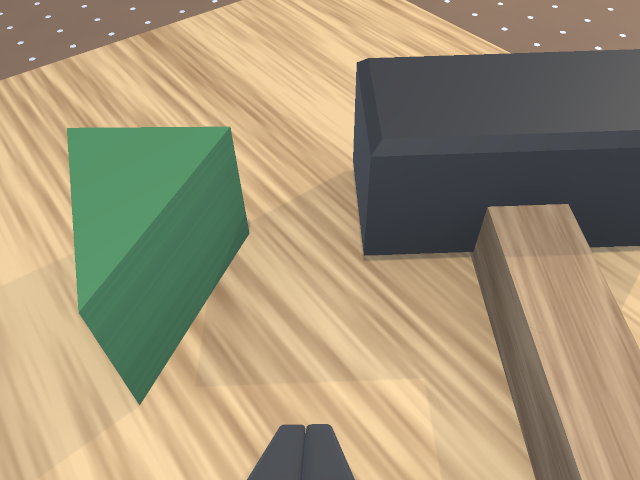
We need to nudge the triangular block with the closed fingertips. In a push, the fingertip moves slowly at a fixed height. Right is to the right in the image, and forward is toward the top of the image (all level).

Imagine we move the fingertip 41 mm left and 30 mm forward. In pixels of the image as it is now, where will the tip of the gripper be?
[155, 321]

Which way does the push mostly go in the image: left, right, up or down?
left

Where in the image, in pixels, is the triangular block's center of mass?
[152, 234]

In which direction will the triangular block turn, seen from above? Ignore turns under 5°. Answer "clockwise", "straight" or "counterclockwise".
clockwise

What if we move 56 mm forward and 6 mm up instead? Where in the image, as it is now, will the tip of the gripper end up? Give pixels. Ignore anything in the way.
[308, 234]

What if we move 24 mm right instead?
[409, 430]

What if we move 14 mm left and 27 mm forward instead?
[253, 329]
